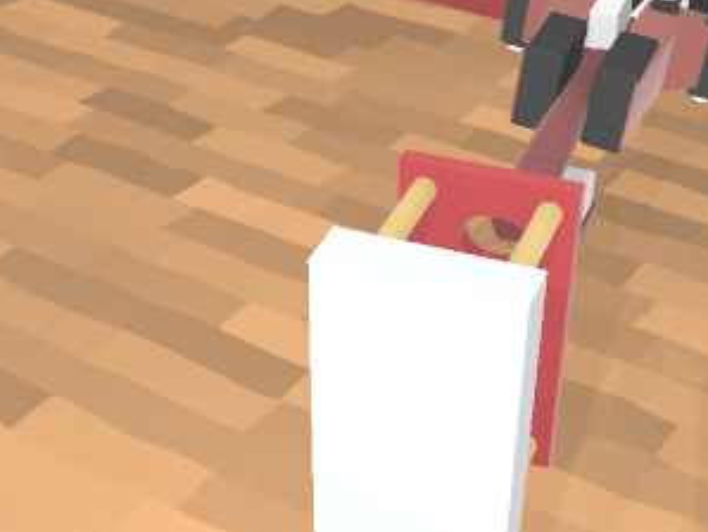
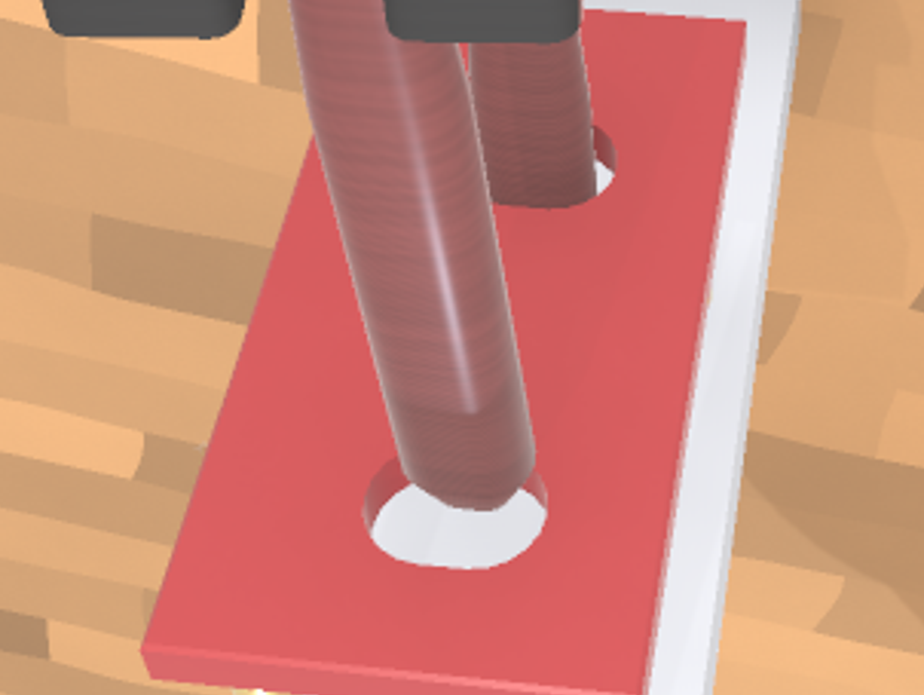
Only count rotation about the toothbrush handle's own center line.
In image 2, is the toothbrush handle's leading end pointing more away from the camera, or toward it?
Away
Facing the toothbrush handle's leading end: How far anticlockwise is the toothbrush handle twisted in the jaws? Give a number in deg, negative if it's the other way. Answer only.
9
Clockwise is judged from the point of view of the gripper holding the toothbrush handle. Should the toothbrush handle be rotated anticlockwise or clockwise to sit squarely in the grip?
Anticlockwise
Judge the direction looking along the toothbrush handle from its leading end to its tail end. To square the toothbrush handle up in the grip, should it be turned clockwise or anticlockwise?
Clockwise
